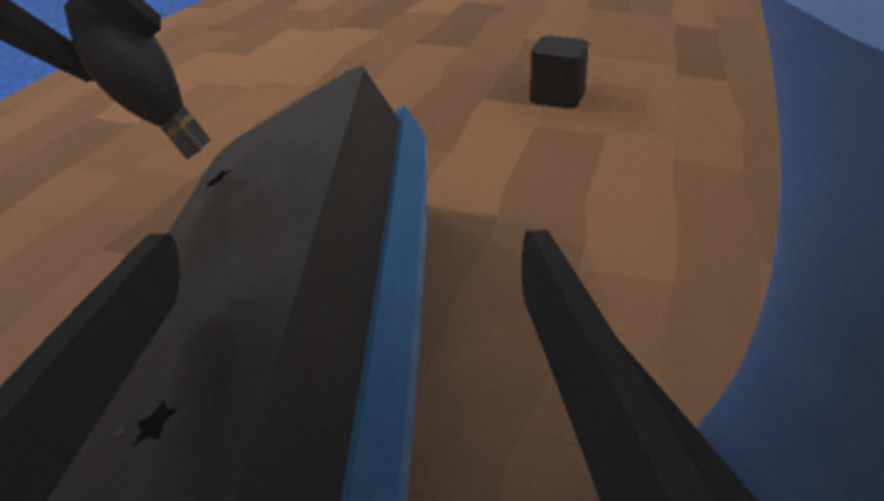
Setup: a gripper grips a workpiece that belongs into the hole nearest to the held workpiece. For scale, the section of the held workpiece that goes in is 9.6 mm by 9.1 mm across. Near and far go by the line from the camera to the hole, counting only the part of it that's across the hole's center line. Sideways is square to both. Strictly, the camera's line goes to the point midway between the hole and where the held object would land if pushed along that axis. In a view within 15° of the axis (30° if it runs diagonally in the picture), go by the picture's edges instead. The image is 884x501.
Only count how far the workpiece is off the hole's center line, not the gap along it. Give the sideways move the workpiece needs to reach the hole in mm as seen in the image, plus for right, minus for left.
-1.1 mm
